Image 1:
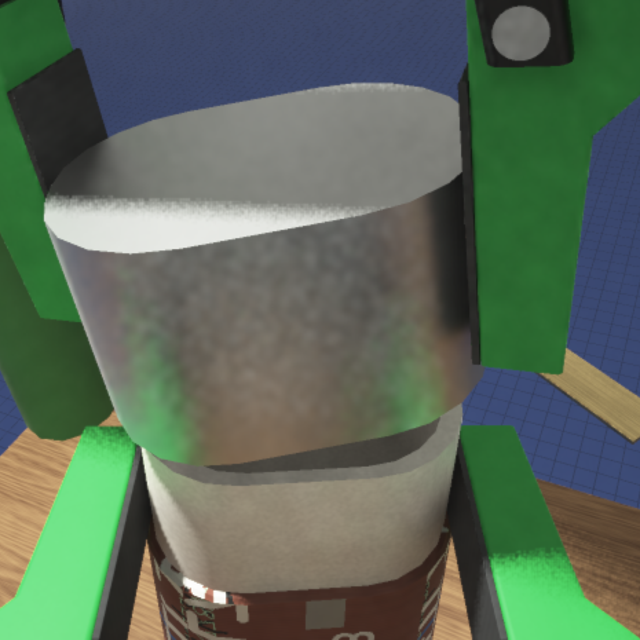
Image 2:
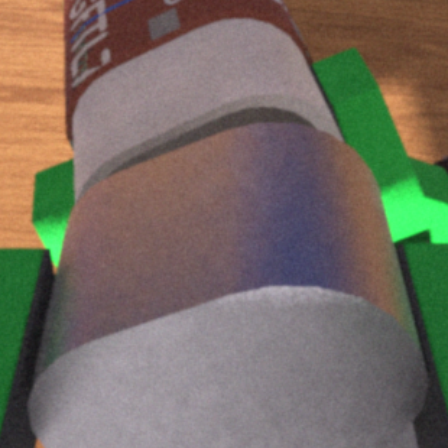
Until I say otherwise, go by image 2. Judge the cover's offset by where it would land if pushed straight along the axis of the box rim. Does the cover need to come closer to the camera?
Yes.
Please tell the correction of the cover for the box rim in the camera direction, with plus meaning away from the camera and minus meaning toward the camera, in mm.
-1 mm
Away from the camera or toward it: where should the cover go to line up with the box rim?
Toward it
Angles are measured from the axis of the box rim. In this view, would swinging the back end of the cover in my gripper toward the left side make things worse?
Yes
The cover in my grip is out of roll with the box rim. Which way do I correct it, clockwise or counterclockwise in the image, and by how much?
Clockwise, by 2°.
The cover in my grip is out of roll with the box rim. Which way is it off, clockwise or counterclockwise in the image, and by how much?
Counterclockwise, by 2°.
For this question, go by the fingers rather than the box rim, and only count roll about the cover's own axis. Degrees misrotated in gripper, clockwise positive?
-25°
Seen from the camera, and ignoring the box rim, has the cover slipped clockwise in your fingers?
No
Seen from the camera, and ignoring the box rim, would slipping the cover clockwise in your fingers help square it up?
Yes
